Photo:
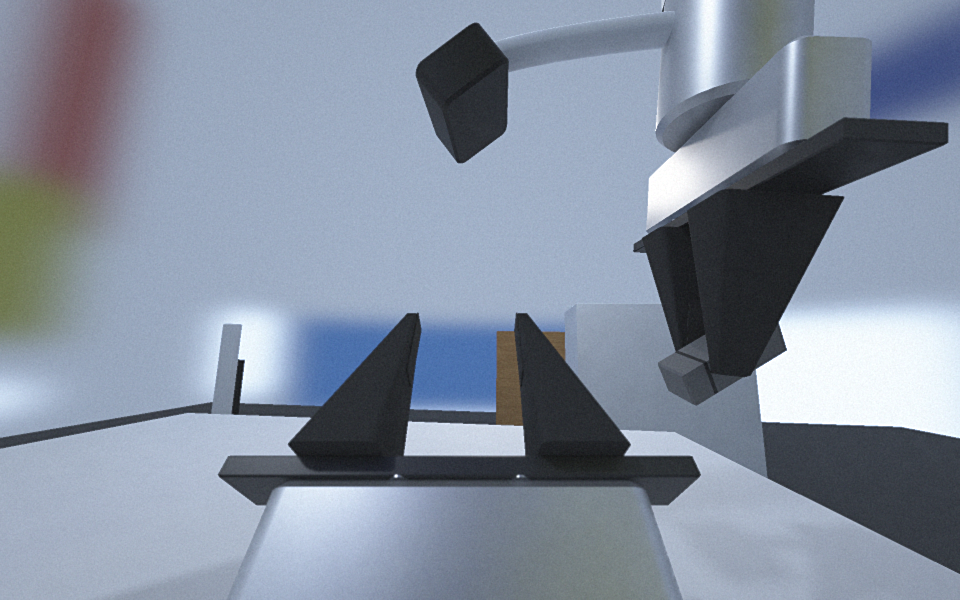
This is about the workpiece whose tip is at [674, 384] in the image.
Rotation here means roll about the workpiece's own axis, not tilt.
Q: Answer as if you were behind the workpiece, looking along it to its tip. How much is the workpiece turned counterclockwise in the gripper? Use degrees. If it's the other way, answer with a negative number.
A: 17
